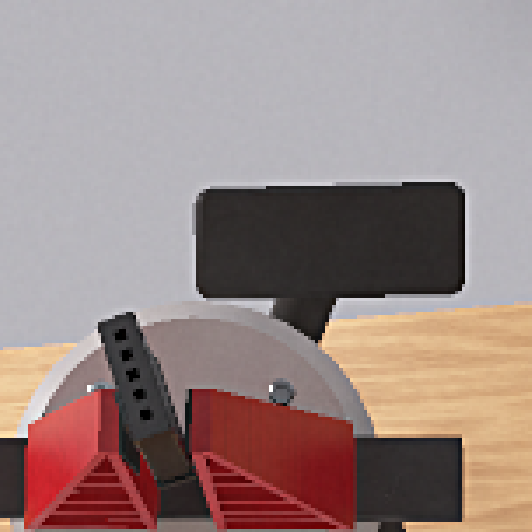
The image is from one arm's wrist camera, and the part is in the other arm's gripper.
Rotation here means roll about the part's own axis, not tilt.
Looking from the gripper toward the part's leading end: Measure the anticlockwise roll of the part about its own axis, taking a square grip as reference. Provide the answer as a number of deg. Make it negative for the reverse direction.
-19
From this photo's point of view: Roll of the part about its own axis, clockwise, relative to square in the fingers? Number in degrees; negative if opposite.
-19
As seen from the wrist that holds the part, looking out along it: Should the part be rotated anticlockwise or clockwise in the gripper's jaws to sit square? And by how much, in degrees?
Anticlockwise, 19°
